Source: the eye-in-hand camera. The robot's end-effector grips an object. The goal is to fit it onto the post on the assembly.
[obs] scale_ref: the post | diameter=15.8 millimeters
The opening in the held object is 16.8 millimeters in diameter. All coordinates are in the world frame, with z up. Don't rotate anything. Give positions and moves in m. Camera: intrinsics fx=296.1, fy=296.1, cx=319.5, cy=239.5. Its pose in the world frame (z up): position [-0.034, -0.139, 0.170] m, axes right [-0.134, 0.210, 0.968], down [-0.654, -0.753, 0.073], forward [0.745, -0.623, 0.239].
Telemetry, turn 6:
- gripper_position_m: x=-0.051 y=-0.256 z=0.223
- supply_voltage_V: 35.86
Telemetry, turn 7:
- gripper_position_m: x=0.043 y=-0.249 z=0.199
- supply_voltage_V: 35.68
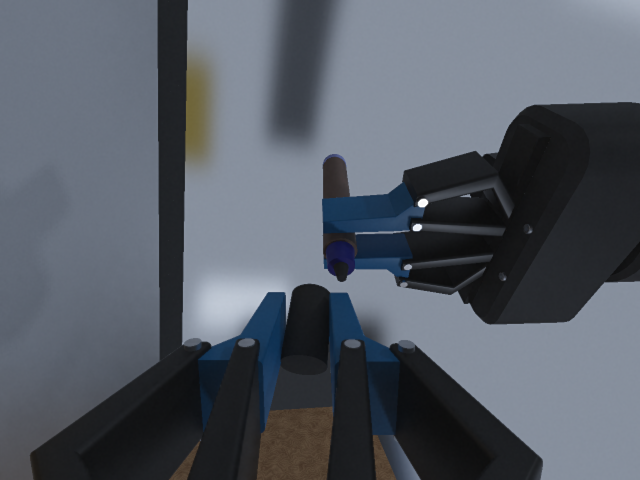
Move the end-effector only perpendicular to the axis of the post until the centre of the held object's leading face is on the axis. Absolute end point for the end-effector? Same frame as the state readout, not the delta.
x=0.041 y=-0.244 z=0.213
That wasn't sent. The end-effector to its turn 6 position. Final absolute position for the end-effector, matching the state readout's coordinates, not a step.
x=-0.051 y=-0.256 z=0.223
